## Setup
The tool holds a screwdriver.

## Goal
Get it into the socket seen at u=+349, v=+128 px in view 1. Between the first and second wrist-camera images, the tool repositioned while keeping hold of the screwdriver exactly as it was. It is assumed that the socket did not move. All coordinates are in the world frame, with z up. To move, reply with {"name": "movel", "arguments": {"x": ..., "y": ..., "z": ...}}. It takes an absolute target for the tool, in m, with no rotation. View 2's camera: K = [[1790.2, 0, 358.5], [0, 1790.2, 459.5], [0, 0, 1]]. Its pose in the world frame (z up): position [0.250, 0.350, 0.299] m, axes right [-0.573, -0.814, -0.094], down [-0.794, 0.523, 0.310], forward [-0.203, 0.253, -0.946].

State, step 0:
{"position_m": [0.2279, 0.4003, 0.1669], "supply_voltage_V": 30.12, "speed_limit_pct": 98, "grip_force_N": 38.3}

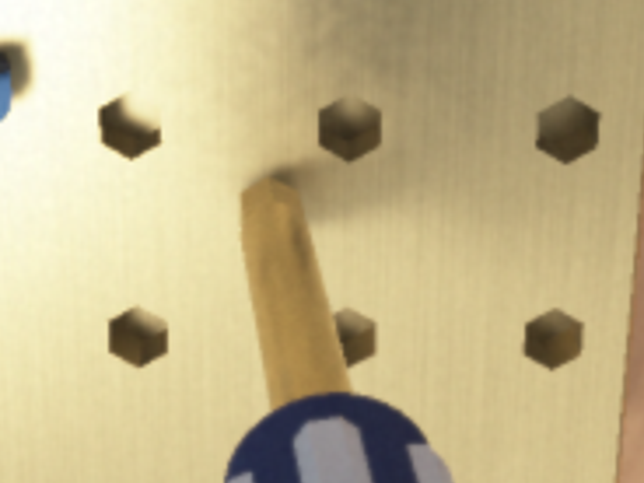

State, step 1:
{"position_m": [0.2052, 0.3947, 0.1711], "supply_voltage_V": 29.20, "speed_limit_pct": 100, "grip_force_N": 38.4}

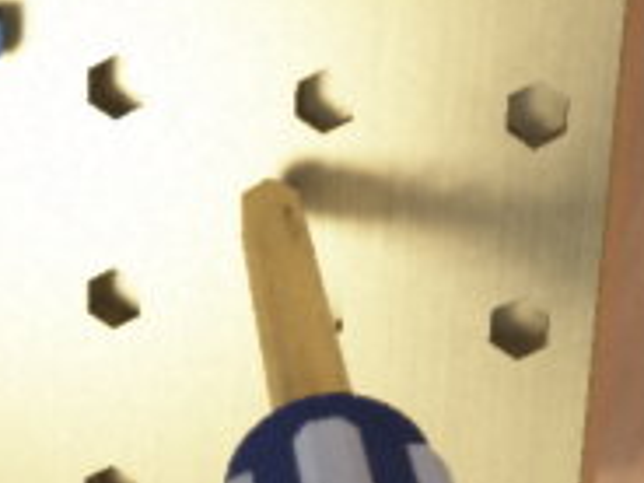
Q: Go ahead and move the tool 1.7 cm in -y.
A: {"name": "movel", "arguments": {"x": 0.2052, "y": 0.3777, "z": 0.1711}}
